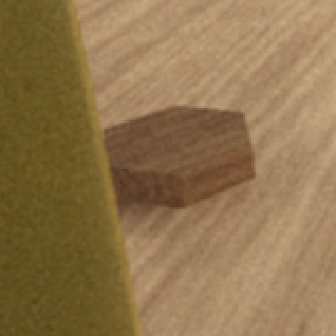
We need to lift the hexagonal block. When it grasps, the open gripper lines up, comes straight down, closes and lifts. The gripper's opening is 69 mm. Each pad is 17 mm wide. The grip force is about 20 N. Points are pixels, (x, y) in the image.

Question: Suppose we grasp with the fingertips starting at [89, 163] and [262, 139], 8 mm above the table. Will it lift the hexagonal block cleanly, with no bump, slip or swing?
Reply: Yes.
